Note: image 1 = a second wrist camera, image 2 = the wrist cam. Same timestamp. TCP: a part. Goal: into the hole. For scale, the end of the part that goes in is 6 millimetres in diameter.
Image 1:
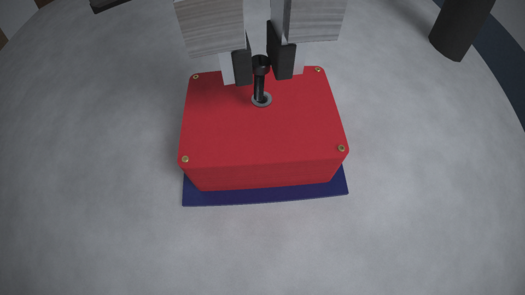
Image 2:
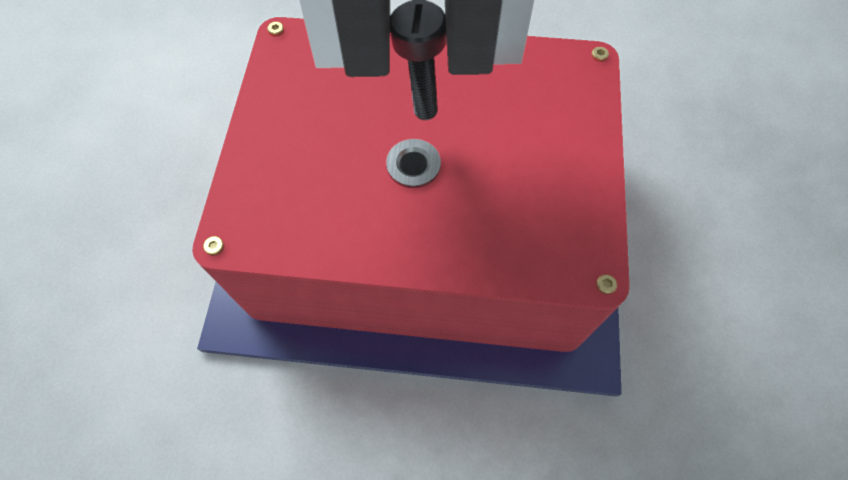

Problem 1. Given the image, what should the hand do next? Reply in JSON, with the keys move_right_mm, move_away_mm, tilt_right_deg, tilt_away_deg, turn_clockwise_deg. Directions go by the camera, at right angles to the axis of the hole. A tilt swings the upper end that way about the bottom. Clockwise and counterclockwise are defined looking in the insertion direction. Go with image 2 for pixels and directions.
{"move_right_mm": -3.4, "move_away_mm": -7.8, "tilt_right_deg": 3, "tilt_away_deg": 0, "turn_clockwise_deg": 0}
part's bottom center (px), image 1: (258,97)
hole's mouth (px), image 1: (261,98)
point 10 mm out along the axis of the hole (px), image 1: (261,88)
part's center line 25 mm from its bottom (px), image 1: (259,66)
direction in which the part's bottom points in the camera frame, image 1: [-0.04, 0.49, 0.87]
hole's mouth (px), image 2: (413,161)
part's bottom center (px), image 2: (426,111)
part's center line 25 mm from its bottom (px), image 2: (418,35)
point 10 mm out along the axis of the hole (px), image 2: (412,139)
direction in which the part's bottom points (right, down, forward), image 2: [0.06, 0.41, 0.91]
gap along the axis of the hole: 10.3 mm
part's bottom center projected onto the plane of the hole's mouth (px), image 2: (426,135)
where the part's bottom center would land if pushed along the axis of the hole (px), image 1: (258,108)
